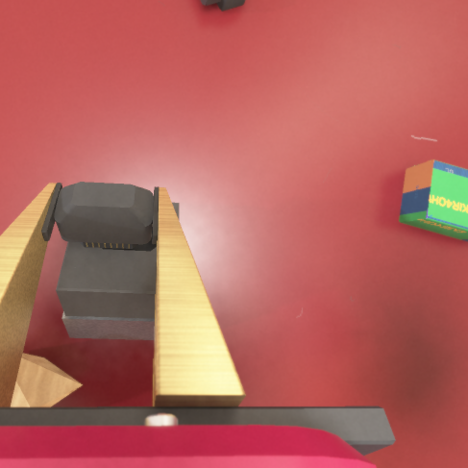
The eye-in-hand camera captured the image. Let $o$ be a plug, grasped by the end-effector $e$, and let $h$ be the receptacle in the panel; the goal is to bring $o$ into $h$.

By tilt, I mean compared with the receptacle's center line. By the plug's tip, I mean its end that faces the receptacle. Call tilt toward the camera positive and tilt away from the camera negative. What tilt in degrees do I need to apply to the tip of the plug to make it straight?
+6°
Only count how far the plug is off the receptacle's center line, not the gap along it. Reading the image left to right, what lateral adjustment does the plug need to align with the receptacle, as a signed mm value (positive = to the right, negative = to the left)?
+6 mm
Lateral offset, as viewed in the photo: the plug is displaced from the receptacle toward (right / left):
Left
